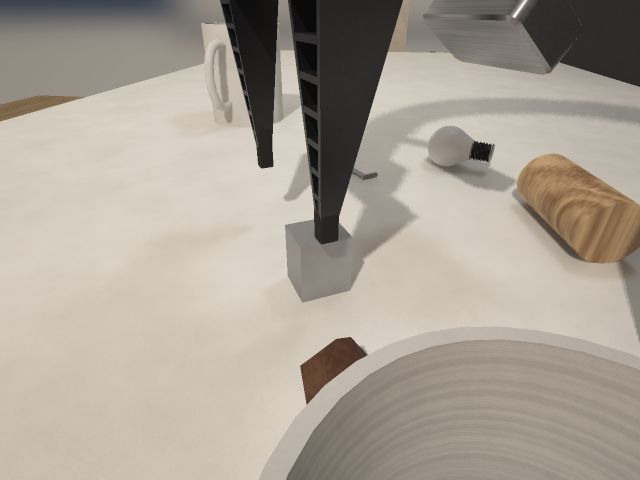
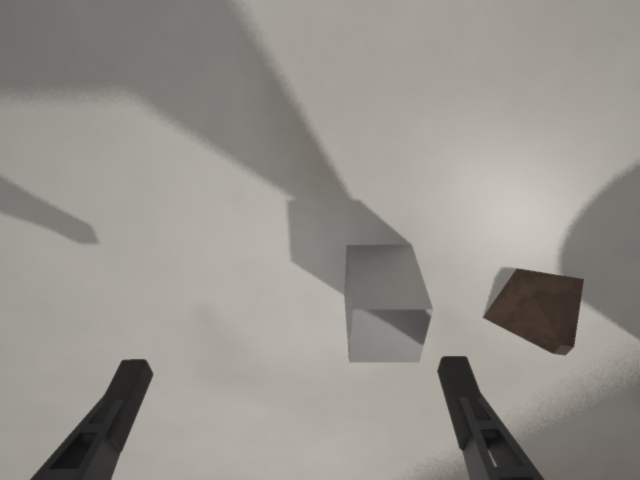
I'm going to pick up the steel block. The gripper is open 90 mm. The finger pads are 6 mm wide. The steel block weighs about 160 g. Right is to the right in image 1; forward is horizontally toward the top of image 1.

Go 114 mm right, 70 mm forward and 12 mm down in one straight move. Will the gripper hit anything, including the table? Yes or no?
No
